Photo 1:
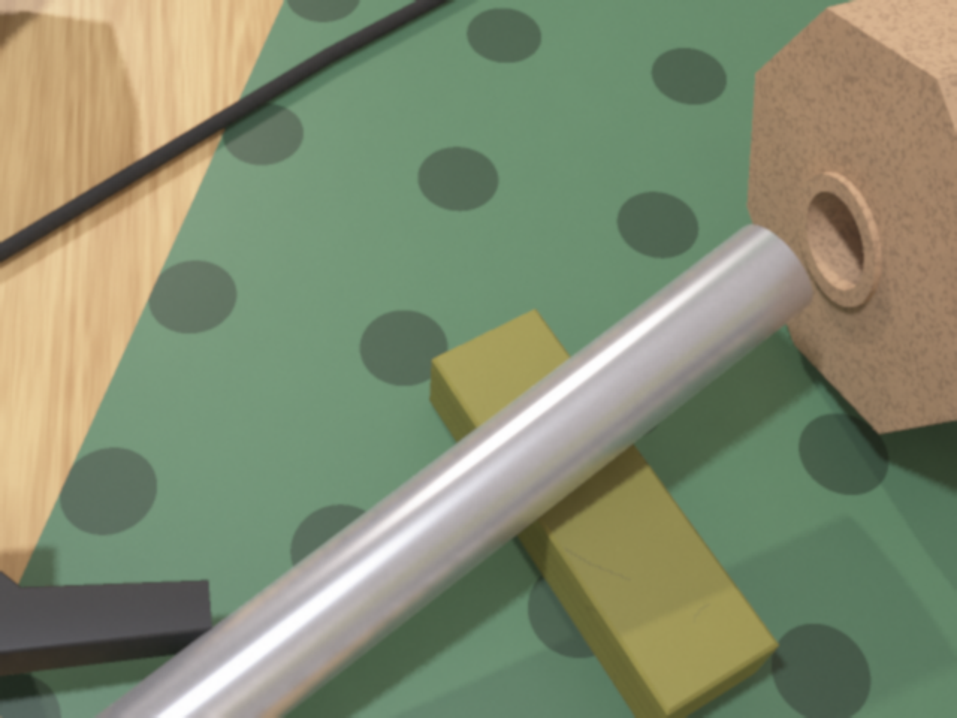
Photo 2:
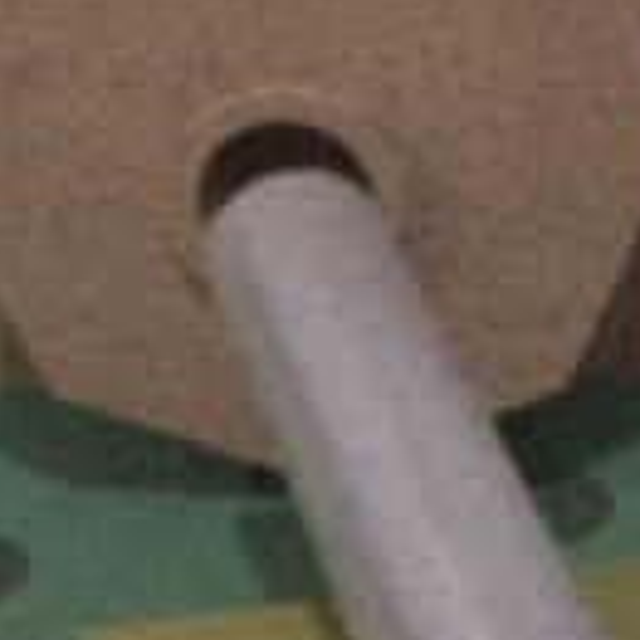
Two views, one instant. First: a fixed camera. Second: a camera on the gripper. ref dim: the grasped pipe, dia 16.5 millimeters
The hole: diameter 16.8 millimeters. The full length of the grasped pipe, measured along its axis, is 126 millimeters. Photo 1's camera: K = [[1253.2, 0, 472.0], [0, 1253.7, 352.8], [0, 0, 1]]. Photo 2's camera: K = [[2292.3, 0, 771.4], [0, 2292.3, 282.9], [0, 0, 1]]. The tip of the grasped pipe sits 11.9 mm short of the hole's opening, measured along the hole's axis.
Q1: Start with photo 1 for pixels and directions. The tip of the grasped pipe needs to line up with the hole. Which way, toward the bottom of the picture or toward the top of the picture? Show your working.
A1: Tip at (775, 266), hole at (834, 240)
Gap along the axis ≈ 11.9 mm
Pushed straight in, it lands at (839, 248)
Its miss has a component of 8.5 px toward the bottom of the picture
Scale that way ≈ 6.09 px/mm
Offset = 8.5 / 6.09 = 1.4 mm
Answer: up
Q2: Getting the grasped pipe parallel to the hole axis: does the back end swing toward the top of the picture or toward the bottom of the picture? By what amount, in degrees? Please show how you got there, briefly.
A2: Tip at (775, 266)
50 mm back along its center line: (535, 451)
If it were straight, that would be at (487, 351)
The difference has a component of 109.8 px toward the bottom of the picture
At about 6.52 px/mm, that's 109.8 / 6.52 = 16.8 mm
Its back end leans asin(16.8 / 50) = 20° that way, so its tip points toward the top of the picture
Answer: 20° up
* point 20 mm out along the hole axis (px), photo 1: (726, 272)
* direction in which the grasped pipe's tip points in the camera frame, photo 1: [0.79, -0.58, 0.20]
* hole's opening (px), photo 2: (285, 202)
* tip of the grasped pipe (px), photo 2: (294, 249)
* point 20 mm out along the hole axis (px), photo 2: (268, 287)
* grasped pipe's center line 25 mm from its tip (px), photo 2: (366, 405)
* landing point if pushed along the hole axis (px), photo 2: (303, 201)
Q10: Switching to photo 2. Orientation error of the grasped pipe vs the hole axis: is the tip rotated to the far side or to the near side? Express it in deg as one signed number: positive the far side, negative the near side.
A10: -6
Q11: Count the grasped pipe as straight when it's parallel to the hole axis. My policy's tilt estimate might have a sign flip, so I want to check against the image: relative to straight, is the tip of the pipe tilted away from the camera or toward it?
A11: The tip is tilted toward the camera.
